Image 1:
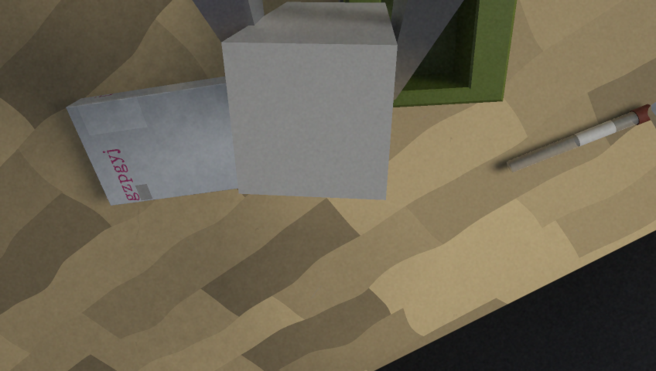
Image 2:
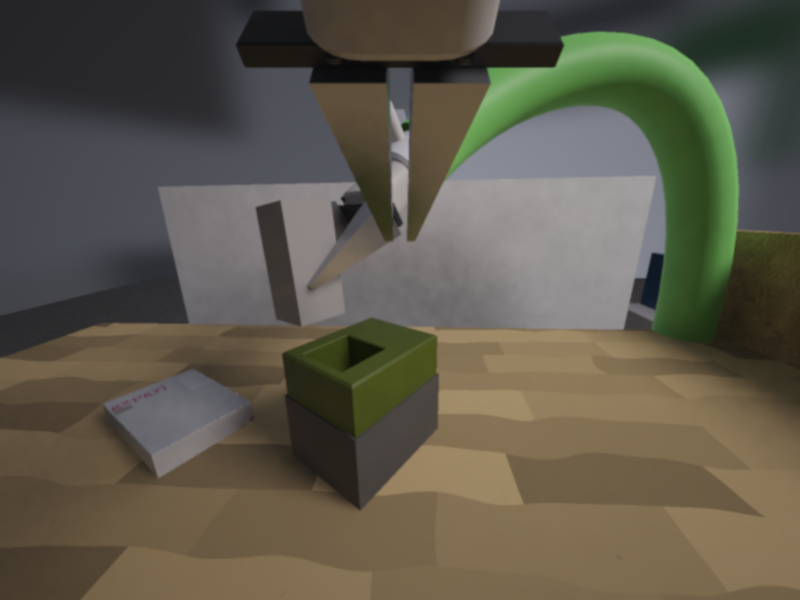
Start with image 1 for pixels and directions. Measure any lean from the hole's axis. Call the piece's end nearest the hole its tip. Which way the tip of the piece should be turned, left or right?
It should be turned to the left.
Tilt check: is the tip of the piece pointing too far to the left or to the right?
right
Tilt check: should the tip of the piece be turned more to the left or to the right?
left
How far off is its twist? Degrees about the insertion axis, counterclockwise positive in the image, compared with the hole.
-3
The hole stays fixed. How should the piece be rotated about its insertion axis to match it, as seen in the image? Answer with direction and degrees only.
counterclockwise 3 degrees
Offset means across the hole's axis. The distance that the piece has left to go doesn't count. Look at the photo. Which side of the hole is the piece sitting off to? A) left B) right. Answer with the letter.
A
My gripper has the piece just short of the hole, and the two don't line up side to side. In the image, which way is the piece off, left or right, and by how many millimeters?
Left, 44 mm
